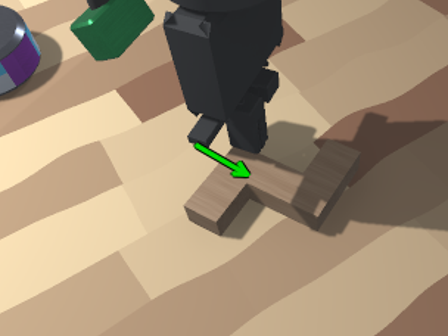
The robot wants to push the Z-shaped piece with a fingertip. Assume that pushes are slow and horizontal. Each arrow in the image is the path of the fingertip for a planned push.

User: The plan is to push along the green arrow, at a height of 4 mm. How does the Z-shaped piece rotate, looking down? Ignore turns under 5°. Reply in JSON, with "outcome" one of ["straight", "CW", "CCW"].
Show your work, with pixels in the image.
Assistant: The push goes from (197, 145) to (247, 174).
In the image, it goes mostly right.
The center of mass is at (275, 186). Projected to the push's height, it's at (276, 190).
The push's line passes through the center of mass.
Pushing right, through the center of mass, slides it with almost no turn.
Answer: {"outcome": "straight"}
